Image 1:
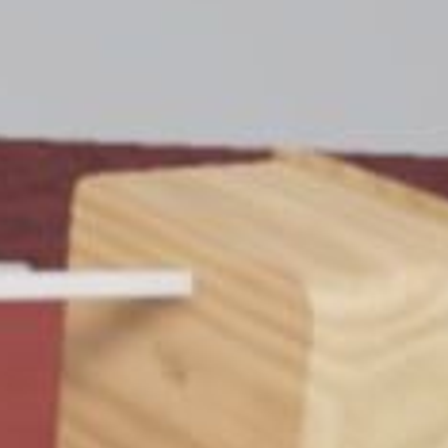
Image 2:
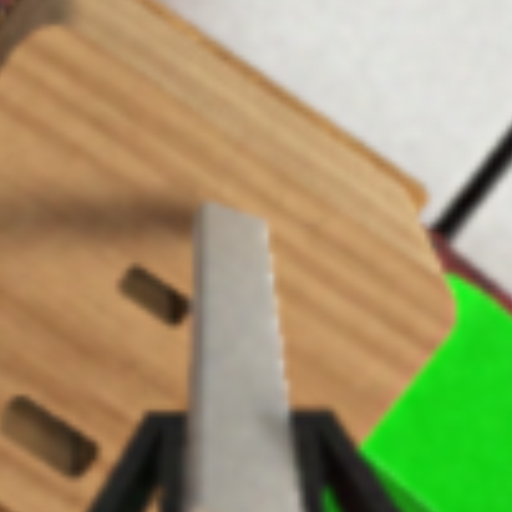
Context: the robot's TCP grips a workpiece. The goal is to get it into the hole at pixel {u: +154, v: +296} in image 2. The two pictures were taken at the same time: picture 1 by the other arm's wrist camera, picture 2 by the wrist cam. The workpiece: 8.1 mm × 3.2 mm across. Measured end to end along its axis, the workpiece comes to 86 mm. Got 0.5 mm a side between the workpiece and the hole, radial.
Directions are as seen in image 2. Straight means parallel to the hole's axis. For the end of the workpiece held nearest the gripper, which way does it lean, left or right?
left

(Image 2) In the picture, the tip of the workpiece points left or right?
right

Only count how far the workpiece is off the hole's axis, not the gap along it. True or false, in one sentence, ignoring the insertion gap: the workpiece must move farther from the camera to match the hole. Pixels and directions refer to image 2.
True, it must move farther from the camera.

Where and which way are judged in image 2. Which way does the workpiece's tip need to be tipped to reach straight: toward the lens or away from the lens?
Toward the lens, by 5.6°.

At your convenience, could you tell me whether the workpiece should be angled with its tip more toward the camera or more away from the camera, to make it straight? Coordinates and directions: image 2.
Toward

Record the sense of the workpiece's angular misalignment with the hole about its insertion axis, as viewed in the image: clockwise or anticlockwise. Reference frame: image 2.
anticlockwise

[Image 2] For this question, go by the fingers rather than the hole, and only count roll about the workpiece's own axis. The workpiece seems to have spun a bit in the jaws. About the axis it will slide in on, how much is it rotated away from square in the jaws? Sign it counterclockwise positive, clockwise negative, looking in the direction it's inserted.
-20.7°
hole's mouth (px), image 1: (169, 366)
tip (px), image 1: (177, 283)
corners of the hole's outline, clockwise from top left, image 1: (153, 341), (187, 362), (185, 391), (151, 370)
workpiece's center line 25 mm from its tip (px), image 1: (8, 286)
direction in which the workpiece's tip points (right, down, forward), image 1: [0.94, -0.02, 0.33]
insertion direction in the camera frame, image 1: [0.91, -0.10, 0.40]
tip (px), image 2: (230, 222)
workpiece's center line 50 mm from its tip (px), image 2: (236, 367)
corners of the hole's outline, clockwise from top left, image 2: (133, 261), (197, 303), (175, 331), (112, 289)
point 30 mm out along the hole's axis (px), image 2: (158, 410)
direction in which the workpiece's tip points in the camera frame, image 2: [0.05, -0.12, 0.99]
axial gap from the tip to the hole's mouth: 0.9 mm
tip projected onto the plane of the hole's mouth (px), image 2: (229, 219)
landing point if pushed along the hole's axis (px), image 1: (182, 282)

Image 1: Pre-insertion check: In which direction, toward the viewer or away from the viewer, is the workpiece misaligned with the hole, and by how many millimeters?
Toward the viewer, 6.2 mm

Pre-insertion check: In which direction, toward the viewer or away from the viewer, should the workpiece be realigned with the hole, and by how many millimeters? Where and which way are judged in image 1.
Away from the viewer, 6.2 mm
